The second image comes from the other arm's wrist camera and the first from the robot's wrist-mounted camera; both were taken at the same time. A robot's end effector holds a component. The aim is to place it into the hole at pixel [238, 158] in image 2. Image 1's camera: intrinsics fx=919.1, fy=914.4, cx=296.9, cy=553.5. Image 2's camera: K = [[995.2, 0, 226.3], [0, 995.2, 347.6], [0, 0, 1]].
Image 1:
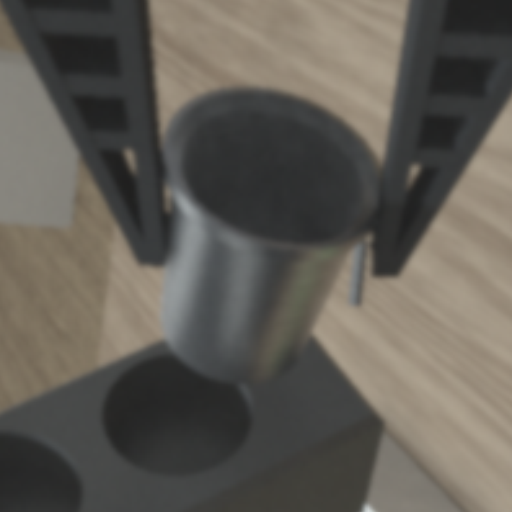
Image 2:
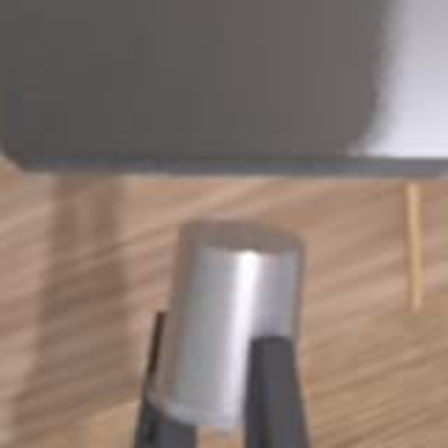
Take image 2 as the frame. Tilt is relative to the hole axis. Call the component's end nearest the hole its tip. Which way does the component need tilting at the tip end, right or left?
Left
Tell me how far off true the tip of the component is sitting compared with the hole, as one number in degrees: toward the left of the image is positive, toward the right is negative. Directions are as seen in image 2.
-5.7°
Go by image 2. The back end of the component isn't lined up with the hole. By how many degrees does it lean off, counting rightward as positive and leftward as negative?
-5.7°
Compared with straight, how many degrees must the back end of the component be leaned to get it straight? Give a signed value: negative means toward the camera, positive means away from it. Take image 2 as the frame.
-9.0°
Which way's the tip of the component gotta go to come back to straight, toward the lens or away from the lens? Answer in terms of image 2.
Away
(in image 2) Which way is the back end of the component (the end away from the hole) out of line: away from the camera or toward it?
Away from the camera
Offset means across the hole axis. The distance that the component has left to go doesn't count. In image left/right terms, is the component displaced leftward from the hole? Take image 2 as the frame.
No
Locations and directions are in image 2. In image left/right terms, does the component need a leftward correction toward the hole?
Yes
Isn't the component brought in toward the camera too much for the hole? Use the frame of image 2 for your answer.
No
